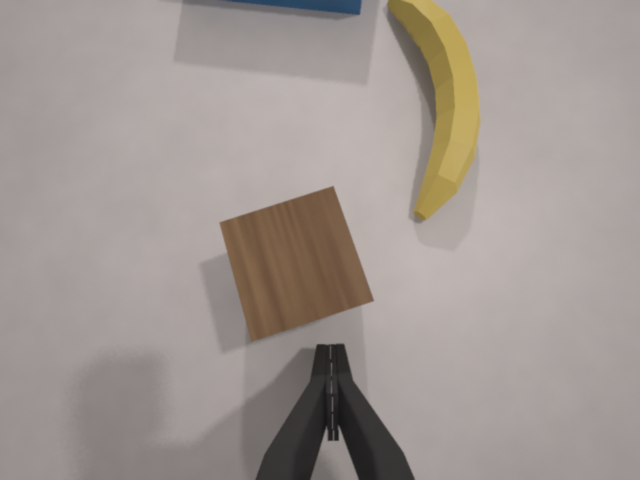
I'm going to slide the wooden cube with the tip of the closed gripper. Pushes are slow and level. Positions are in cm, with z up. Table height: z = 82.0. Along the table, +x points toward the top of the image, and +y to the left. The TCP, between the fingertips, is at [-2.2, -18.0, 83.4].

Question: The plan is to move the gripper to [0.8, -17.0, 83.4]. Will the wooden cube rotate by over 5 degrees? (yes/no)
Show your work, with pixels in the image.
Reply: The push goes from [331, 363] to [313, 304].
In the image, it goes mostly up.
The center of mass is at [300, 267].
The push's line passes through the center of mass.
Pushing up, through the center of mass, slides it with almost no turn.
Answer: no
